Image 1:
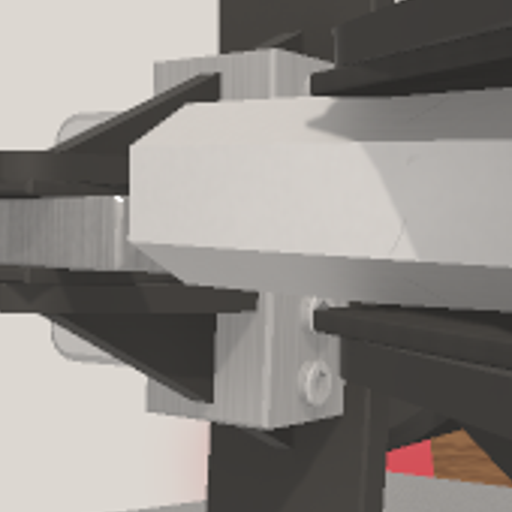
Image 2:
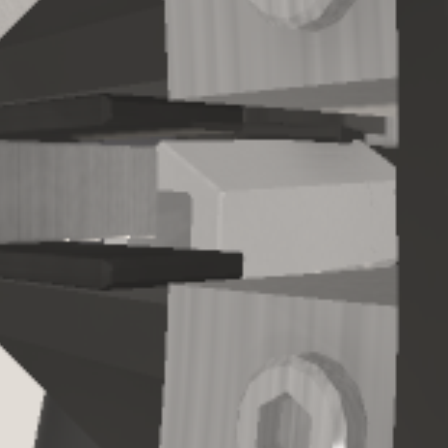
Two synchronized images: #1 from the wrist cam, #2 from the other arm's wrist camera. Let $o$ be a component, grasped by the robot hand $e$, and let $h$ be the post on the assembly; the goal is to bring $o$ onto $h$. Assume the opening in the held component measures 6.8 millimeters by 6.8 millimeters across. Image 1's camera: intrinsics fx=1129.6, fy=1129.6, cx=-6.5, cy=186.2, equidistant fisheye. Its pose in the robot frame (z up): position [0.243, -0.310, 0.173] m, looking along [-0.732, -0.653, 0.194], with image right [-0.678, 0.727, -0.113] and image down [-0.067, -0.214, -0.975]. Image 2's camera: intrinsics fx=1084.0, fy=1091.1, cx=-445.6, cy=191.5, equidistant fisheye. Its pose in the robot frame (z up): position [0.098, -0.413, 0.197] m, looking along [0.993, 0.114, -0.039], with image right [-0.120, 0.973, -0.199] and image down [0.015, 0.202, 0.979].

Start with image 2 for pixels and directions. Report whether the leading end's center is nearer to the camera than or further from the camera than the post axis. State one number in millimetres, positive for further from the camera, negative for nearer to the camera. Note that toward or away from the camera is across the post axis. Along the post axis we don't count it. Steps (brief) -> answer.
Leading end at (158, 233), post at (127, 191)
Gap along the axis ≈ 5.7 mm
Pushed straight on, it lands at (116, 235)
Its miss has a component of 11.5 px further from the camera
Scale that way ≈ 10.38 px/mm
Offset = 11.5 / 10.38 = 1.1 mm
=> 1.1
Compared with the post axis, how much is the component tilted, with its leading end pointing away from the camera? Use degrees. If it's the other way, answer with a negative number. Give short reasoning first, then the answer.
Leading end at (158, 233)
30 mm back along its center line: (341, 215)
If it were straight, that would be at (320, 225)
The difference has a component of 21.7 px nearer to the camera
At about 8.57 px/mm, that's 21.7 / 8.57 = 2.5 mm
Its tail end leans asin(2.5 / 30) = 5° that way, so its leading end points further from the camera
=> 5
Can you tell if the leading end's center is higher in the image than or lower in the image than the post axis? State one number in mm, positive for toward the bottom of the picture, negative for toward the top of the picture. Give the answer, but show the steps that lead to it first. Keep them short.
Leading end at (158, 233), post at (127, 191)
Gap along the axis ≈ 5.7 mm
Pushed straight on, it lands at (116, 235)
Its miss has a component of 43.7 px toward the bottom of the picture
Scale that way ≈ 13.63 px/mm
Offset = 43.7 / 13.63 = 3.2 mm
=> 3.2
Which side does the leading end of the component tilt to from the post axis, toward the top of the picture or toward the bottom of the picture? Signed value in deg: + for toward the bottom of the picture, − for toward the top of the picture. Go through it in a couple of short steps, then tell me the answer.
Leading end at (158, 233)
30 mm back along its center line: (341, 215)
If it were straight, that would be at (320, 225)
The difference has a component of 9.8 px toward the top of the picture
At about 10.43 px/mm, that's 9.8 / 10.43 = 0.9 mm
Its tail end leans asin(0.9 / 30) = 2° that way, so its leading end points toward the bottom of the picture
=> 2
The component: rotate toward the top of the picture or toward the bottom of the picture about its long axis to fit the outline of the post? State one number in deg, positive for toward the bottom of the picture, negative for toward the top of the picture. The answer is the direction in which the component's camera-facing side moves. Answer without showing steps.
-3
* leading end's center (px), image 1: (184, 193)
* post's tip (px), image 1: (148, 234)
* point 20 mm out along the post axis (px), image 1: (323, 235)
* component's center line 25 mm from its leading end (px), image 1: (453, 199)
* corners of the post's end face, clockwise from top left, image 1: (123, 200), (173, 202), (172, 266), (121, 266)
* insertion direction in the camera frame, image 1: [-0.51, 0.03, 0.86]
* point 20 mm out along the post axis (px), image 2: (255, 191)
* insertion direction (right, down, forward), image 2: [-0.92, 0.00, -0.40]
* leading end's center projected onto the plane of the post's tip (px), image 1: (139, 195)
